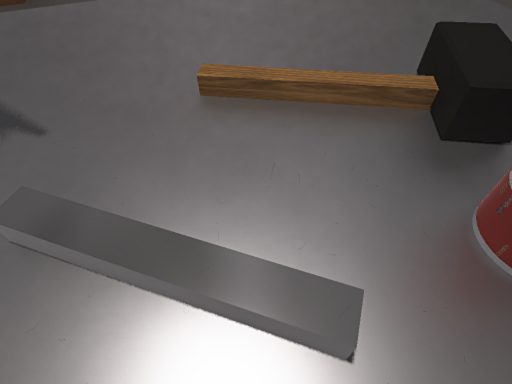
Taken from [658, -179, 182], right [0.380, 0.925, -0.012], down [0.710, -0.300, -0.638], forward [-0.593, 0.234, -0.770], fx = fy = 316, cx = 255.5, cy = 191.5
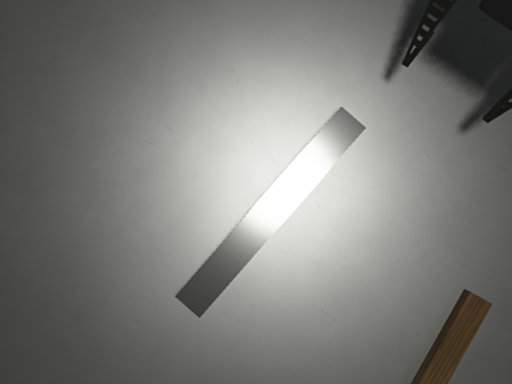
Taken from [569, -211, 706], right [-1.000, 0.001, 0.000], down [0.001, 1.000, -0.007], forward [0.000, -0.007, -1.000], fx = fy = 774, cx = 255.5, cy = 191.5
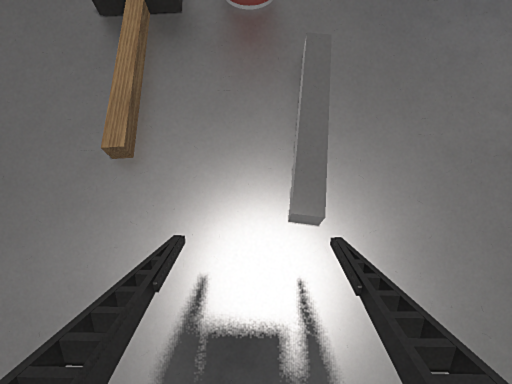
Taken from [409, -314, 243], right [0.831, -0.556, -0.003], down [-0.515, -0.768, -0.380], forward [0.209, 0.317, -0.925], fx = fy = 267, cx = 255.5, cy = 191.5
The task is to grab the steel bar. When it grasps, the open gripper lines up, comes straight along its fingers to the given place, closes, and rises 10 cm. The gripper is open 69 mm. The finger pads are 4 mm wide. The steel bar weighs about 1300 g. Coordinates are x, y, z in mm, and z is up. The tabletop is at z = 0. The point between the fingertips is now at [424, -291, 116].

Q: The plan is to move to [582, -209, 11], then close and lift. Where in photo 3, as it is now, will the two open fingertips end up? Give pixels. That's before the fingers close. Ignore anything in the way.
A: [304, 114] and [369, 115]

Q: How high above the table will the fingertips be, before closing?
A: 11 mm

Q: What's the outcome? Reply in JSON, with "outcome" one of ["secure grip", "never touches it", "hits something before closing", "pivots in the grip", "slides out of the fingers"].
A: {"outcome": "hits something before closing"}
